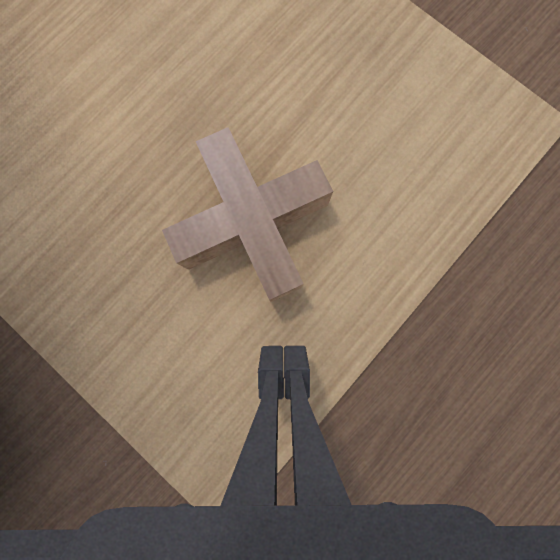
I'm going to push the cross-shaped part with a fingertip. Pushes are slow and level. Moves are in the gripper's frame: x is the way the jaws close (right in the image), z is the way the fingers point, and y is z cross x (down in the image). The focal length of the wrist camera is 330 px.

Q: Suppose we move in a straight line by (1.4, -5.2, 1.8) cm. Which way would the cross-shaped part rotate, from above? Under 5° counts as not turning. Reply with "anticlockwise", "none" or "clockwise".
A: anticlockwise

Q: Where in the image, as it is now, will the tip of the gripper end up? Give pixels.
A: (312, 235)

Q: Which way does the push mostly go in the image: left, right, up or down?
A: up

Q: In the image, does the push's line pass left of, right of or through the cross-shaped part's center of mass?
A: Right of it

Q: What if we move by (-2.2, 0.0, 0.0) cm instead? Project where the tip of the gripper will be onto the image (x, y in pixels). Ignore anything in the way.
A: (232, 360)

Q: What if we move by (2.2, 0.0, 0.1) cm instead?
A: (333, 356)

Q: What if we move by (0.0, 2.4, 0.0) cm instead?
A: (284, 407)

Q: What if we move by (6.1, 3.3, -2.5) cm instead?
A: (445, 467)
